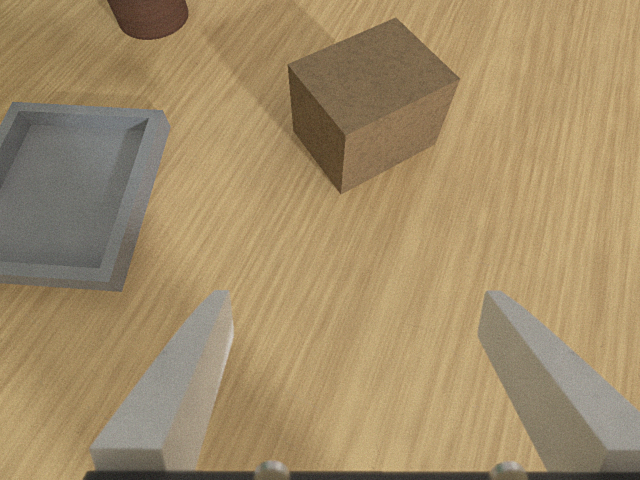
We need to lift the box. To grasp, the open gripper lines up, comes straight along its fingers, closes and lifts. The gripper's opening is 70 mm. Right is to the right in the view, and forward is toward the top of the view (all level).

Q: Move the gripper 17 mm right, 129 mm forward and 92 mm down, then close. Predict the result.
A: It slips out as the fingers close.

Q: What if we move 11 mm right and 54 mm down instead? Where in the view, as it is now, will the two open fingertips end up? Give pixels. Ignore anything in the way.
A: [285, 350] and [461, 350]

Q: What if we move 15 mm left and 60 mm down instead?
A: [224, 353] and [394, 353]
